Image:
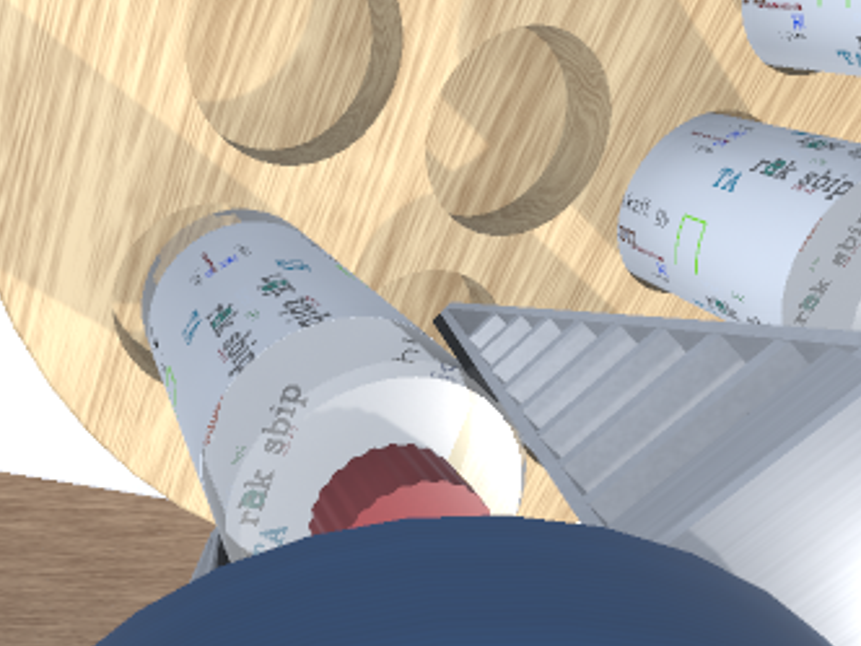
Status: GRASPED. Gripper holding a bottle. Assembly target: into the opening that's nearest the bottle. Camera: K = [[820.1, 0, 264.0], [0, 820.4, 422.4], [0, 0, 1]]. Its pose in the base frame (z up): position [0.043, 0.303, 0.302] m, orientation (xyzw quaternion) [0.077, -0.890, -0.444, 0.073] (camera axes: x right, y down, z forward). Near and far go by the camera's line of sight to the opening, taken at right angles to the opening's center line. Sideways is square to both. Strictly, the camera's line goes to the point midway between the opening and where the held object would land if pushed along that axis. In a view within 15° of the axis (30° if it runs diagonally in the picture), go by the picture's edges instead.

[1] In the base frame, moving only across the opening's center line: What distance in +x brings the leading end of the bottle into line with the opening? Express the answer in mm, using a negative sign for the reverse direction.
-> 5

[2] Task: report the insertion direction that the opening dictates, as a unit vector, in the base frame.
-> [0.09, 0.43, -0.90]

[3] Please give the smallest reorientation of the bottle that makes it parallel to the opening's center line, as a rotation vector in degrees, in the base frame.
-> [-2, 1, 0]

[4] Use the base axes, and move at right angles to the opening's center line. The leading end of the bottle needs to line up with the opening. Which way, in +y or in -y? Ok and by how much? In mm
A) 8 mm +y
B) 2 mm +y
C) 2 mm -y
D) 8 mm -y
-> B

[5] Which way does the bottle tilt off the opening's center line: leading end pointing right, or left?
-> Left

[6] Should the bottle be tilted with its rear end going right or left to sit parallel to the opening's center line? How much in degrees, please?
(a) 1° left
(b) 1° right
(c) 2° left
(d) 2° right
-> c
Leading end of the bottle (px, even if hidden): (235, 303)
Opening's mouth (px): (213, 303)
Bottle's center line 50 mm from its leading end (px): (283, 370)
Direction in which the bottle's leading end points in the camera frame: [-0.25, -0.44, 0.86]
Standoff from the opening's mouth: 7 mm
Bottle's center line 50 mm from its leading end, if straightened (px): (278, 376)
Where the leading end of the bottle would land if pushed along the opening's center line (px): (231, 295)
